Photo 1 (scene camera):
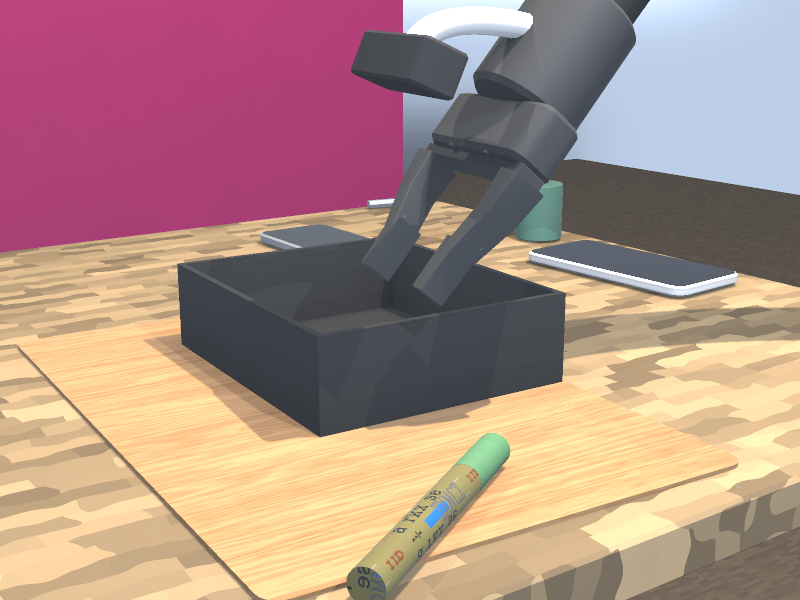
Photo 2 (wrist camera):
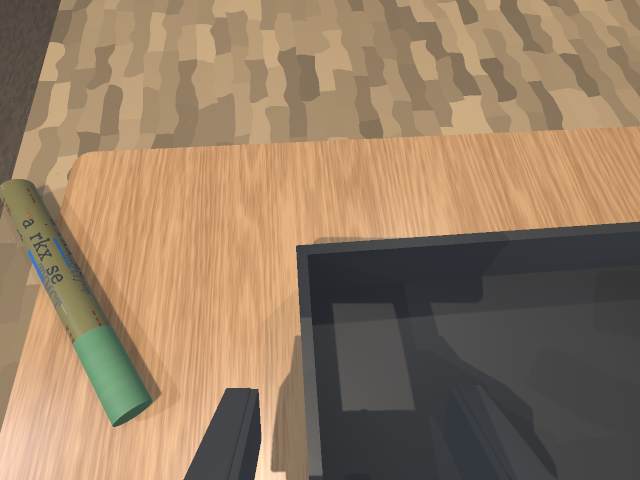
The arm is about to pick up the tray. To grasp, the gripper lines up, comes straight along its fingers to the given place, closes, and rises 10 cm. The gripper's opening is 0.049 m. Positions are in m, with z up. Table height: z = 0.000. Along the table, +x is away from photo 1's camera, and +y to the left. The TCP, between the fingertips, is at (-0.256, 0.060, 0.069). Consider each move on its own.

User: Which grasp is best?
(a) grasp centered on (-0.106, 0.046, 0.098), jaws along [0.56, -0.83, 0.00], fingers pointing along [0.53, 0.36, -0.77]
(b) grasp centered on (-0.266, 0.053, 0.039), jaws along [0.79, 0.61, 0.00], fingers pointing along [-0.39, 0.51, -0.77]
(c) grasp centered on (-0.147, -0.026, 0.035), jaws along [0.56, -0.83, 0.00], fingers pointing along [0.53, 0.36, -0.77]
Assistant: (b)

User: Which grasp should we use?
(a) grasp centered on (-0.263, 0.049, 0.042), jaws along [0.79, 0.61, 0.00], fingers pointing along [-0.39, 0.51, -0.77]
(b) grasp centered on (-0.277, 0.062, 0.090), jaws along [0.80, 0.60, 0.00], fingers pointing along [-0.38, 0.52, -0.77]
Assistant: (a)

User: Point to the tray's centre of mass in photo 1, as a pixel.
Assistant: (361, 334)

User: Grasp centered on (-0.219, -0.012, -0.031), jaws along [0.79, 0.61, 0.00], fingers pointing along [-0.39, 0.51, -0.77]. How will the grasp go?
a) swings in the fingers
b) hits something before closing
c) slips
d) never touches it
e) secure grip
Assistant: b

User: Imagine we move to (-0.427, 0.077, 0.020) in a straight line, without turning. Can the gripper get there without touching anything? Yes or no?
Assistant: No

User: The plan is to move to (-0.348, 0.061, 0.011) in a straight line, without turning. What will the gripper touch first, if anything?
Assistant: The tray
